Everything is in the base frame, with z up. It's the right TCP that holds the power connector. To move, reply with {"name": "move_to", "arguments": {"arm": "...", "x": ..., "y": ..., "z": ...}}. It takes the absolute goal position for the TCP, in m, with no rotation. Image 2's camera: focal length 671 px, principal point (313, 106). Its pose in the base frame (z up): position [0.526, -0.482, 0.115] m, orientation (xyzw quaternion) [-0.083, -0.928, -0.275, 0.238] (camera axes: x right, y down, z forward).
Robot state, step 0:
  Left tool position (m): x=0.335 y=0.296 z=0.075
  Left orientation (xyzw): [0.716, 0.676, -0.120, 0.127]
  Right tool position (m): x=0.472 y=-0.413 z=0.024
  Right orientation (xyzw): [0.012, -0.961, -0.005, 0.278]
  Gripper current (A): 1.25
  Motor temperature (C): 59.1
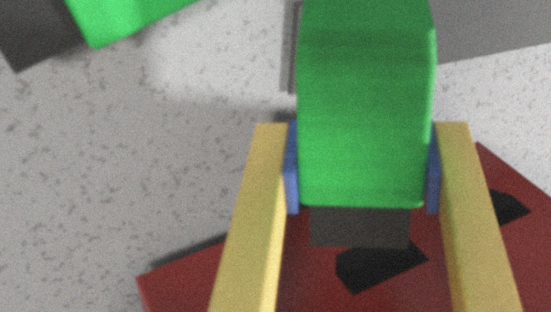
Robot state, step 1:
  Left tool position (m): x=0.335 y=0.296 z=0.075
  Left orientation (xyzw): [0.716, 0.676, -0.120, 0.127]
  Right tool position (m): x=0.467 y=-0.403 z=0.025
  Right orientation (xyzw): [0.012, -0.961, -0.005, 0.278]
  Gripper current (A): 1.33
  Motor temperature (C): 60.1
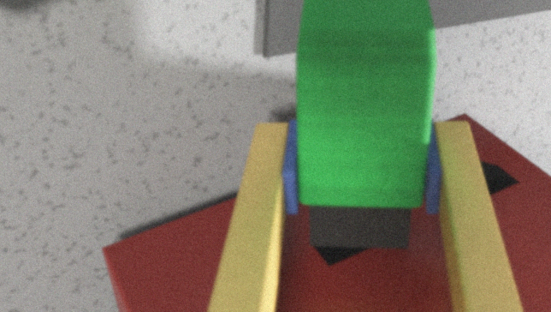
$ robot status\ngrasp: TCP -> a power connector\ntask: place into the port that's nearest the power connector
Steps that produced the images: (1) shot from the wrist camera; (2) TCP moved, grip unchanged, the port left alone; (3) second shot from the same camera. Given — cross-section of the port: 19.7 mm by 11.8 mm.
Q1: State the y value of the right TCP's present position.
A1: -0.403
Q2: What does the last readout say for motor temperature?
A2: 60.1 C
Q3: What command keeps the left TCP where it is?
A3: {"name": "move_to", "arguments": {"arm": "left", "x": 0.335, "y": 0.296, "z": 0.075}}
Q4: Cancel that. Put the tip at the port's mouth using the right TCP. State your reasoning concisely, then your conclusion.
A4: Now at x=0.467 y=-0.403 z=0.025
Move by x=0.000 y=0.001 z=-0.001
x: 0.467 + 0.000 = 0.467
y: -0.403 + 0.001 = -0.402
z: 0.025 - 0.001 = 0.024
Final answer: {"name": "move_to", "arguments": {"arm": "right", "x": 0.467, "y": -0.402, "z": 0.024}}
